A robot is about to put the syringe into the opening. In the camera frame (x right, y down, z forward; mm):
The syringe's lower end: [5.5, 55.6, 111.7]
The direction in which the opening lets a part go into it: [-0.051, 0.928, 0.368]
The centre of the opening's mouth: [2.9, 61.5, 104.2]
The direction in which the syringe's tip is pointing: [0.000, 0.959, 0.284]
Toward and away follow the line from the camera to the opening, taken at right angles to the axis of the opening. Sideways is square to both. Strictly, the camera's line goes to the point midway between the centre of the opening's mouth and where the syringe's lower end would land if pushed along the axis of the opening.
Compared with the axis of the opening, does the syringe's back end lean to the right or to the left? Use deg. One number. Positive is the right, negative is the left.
-3
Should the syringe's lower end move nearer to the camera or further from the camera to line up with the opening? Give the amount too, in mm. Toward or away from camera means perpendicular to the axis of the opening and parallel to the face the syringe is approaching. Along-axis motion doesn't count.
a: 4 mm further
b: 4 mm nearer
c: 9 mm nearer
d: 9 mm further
c
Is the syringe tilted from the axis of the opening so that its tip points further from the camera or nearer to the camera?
nearer
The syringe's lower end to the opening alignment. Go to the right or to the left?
left
